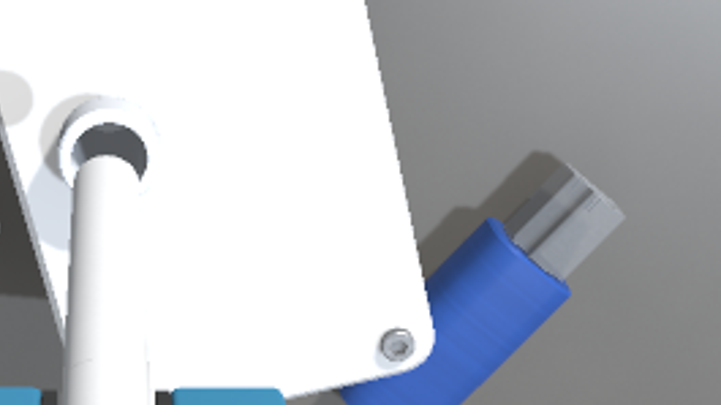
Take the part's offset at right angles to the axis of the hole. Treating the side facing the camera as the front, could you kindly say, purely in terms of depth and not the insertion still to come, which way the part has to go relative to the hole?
Toward the back

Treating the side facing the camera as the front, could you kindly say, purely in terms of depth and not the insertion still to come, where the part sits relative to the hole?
In front of it

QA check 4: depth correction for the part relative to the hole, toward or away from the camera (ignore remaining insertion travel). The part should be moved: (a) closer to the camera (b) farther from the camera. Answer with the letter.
b
